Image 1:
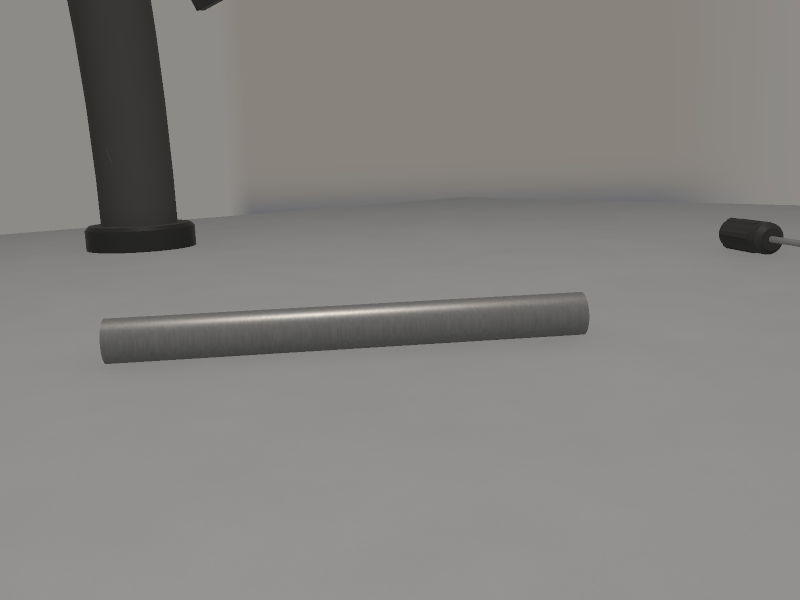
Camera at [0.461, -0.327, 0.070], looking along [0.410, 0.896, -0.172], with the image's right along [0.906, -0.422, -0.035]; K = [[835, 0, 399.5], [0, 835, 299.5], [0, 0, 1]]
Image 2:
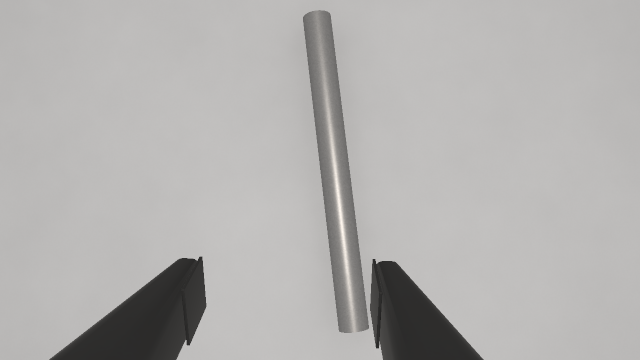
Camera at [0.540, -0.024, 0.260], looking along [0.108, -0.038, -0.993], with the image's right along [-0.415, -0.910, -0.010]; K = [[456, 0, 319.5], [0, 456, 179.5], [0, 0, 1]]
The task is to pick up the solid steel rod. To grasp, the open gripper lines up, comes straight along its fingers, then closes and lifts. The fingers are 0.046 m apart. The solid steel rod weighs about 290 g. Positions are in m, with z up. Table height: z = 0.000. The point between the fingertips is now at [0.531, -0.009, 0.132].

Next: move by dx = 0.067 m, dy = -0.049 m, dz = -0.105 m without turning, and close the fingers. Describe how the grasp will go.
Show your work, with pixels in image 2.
Open fingertips: [293, 101] and [381, 102]
Their height above the table: 0.027 m
Way in: clear.
Between the pads: nothing. They close 0.009 m short of it.
Answer: The fingers miss it, and close on air.
